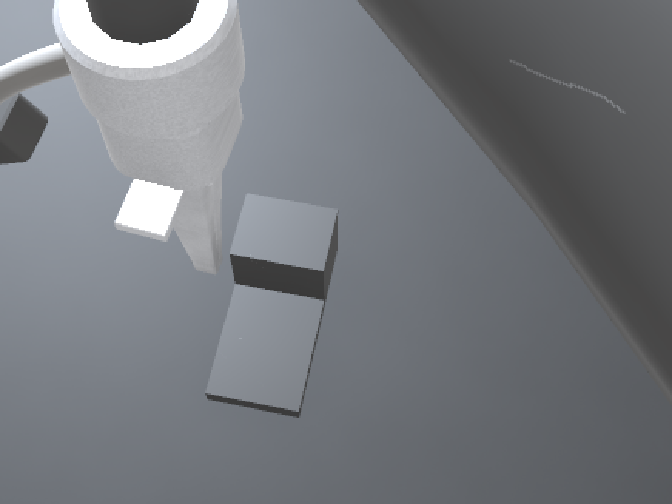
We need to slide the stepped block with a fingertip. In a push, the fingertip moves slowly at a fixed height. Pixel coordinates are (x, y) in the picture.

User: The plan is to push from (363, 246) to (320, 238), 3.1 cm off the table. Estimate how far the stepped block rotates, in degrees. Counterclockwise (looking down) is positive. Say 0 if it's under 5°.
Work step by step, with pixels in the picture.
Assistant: In the picture, it goes mostly left.
The center of mass is at (280, 277). Projected to the push's height, it's at (279, 267).
The push's line passes above the center of mass.
Pushing left, above the center of mass, turns it counterclockwise.
Answer: 11
